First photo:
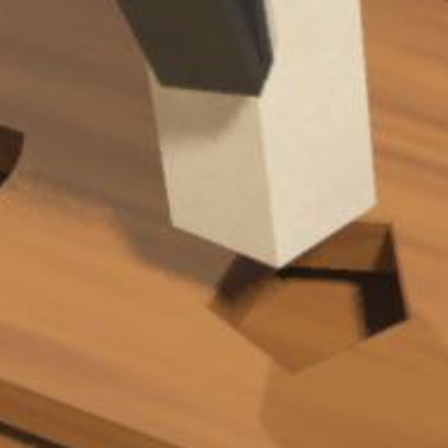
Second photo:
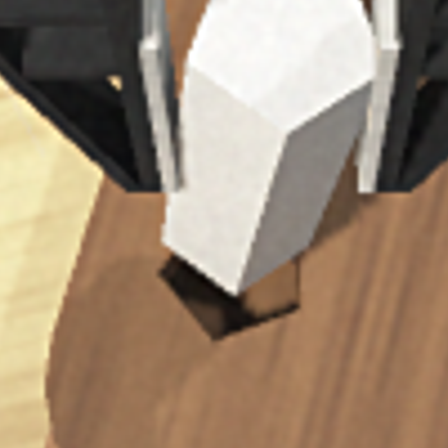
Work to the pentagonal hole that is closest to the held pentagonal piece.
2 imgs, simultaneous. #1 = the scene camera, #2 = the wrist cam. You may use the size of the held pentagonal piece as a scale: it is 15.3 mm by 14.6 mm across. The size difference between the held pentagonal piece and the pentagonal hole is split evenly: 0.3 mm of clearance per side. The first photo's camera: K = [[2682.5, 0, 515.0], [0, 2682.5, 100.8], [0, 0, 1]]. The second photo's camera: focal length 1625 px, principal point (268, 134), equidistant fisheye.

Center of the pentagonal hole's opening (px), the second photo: (235, 268)
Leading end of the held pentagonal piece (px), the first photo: (272, 191)
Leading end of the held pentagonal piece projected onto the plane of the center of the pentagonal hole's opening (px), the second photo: (237, 253)
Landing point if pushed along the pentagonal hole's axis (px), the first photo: (292, 280)
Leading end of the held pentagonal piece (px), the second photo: (235, 221)

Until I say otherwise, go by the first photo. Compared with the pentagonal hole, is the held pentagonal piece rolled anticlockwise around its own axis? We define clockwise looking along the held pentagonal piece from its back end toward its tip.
Yes

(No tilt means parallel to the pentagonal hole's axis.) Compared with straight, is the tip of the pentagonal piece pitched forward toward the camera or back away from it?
The tip is pitched forward toward the camera.

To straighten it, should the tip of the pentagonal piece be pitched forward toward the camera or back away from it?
The tip should be pitched back away from the camera.
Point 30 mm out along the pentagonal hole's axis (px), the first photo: (256, 22)

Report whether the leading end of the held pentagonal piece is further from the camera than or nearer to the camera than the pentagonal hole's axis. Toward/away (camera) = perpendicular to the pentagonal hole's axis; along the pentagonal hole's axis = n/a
Further

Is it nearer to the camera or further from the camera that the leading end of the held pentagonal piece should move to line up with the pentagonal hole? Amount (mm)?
1 mm nearer
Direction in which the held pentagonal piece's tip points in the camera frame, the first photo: [0.02, 0.73, 0.68]
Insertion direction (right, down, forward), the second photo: [-0.01, 0.38, 0.92]
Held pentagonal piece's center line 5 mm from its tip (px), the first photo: (267, 144)
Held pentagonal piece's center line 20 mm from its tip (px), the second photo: (253, 158)
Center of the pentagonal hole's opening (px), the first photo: (312, 284)
